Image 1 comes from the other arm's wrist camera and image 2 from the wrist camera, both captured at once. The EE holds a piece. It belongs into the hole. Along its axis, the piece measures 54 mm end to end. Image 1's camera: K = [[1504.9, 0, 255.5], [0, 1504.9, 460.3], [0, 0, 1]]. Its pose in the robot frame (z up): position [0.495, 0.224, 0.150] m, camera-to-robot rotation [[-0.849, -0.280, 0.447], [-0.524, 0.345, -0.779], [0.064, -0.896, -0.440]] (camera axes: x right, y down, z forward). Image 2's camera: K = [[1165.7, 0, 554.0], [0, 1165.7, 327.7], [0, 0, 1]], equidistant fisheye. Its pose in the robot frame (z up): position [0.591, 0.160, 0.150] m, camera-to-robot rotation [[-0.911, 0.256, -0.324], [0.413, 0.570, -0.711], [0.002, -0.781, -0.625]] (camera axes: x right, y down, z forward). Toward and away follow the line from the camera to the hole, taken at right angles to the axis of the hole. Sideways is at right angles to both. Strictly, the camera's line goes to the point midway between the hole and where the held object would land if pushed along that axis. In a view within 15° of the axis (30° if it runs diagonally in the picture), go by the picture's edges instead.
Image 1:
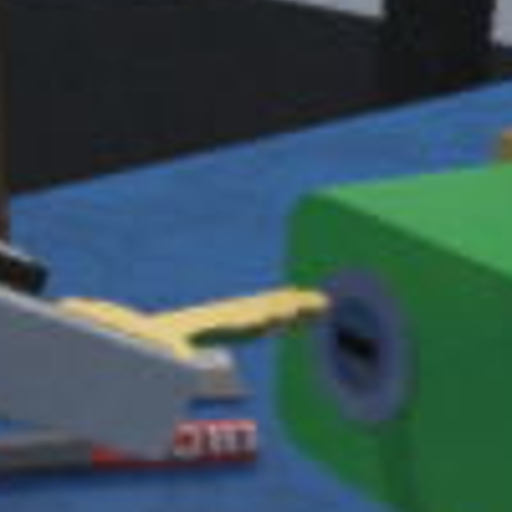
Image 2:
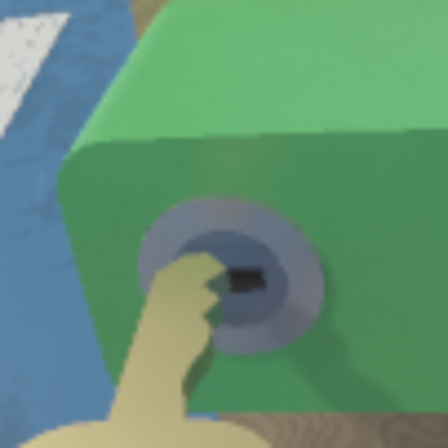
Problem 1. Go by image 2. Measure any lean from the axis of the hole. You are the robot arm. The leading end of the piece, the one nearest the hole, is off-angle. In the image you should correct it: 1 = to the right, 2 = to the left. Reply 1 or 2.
1
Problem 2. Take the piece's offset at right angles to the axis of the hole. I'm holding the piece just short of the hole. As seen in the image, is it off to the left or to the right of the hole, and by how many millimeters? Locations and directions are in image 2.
To the left, 4 mm
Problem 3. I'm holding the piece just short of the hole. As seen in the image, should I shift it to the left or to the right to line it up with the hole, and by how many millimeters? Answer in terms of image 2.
To the right, 4 mm
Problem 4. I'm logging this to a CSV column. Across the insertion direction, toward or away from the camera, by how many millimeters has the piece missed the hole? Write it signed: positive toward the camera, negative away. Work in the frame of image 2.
6
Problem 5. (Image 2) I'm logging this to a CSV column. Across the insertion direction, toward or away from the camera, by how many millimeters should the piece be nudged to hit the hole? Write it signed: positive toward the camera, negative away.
-6
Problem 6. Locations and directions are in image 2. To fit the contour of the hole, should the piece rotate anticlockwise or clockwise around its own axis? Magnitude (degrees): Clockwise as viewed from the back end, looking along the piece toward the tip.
0 degrees
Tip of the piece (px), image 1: (321, 304)
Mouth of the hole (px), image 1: (357, 346)
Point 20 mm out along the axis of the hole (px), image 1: (239, 371)
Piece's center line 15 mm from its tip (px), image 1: (232, 323)
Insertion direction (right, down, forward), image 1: [0.82, -0.21, 0.54]
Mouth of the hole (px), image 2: (229, 280)
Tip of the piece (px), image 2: (199, 264)
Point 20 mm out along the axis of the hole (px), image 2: (193, 395)
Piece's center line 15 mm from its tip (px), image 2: (173, 353)
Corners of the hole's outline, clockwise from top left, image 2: (192, 269), (263, 268), (267, 291), (197, 292)
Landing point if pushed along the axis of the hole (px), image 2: (211, 232)
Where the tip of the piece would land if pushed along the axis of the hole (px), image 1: (357, 298)
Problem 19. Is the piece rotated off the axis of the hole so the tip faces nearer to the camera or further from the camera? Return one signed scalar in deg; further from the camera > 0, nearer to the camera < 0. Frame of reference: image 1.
2
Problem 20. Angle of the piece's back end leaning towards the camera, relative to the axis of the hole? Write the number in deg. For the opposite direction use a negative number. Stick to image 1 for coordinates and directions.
2
